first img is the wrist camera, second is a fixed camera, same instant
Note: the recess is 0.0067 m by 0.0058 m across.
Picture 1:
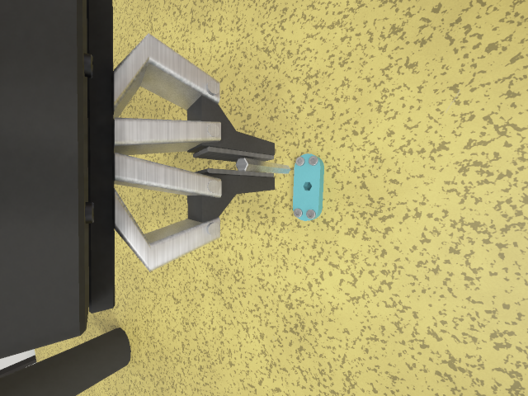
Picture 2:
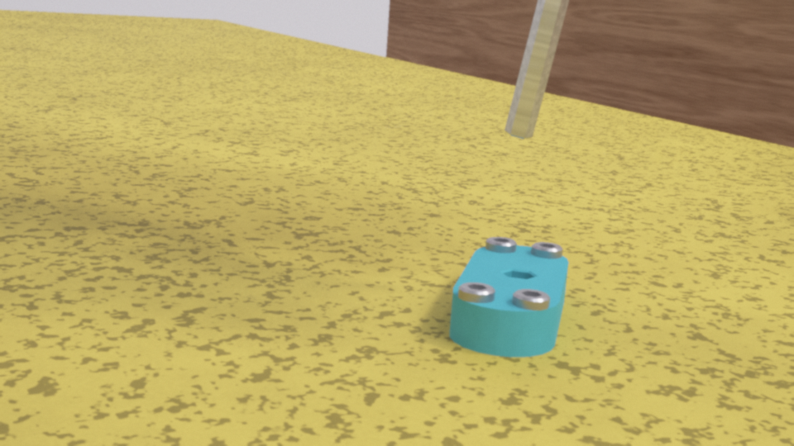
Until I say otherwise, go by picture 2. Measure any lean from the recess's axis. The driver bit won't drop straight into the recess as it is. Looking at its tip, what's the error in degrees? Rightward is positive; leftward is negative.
-9.1°
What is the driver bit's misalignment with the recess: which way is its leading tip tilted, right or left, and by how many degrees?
Left, 9.1 degrees
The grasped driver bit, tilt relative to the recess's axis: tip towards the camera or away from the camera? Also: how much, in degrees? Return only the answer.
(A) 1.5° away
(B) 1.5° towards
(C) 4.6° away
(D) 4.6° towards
C
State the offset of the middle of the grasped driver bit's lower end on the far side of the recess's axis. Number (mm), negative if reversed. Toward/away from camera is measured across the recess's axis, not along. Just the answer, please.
9.6
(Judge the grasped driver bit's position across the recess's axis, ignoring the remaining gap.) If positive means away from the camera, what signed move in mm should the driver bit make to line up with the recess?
-9.6 mm
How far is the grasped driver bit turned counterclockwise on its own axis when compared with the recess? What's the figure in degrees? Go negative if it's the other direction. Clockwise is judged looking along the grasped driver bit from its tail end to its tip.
2.7
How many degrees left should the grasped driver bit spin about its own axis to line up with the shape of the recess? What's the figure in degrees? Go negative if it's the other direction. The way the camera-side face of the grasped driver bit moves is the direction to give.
2.7
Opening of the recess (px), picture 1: [307, 186]
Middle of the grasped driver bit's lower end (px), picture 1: [286, 169]
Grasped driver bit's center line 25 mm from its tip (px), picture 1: [271, 168]
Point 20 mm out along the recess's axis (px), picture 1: [295, 185]
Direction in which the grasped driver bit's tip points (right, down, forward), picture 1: [0.40, -0.08, 0.91]
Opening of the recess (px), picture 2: [518, 273]
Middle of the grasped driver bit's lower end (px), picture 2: [518, 135]
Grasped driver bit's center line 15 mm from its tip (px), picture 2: [536, 63]
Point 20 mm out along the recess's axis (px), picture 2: [528, 176]
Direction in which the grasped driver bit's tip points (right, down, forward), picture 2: [-0.21, 0.92, 0.32]
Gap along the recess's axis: 26.5 mm
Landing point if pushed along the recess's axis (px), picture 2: [506, 260]
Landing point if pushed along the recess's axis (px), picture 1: [303, 173]
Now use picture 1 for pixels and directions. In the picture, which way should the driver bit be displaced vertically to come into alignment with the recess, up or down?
Down
